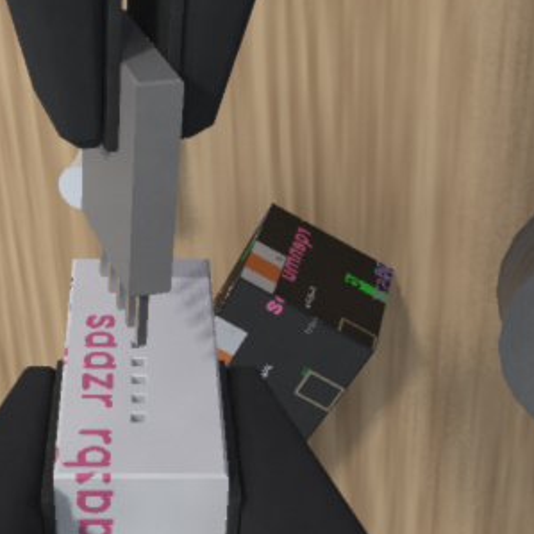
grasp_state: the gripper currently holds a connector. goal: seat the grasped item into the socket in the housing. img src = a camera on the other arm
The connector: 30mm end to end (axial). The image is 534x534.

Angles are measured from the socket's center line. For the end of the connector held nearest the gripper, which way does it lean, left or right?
right
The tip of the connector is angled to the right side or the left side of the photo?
It is angled to the left side.
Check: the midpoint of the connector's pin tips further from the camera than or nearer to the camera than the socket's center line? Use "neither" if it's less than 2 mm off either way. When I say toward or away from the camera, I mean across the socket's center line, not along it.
neither
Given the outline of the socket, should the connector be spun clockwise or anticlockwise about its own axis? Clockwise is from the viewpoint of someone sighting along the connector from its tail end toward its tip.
Clockwise
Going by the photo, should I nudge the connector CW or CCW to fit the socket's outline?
Nudge it 17.1° CW.
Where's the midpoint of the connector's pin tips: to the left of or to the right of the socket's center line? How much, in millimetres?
1.9 mm left
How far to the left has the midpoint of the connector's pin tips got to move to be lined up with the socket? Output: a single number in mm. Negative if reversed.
-1.9
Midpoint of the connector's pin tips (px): (121, 307)
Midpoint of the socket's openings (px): (139, 379)
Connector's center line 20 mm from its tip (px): (127, 142)
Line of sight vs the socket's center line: 52.4 deg
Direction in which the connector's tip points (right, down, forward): [-0.04, 0.79, 0.61]
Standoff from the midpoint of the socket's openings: 10.6 mm
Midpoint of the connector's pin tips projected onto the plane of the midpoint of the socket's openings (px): (122, 382)
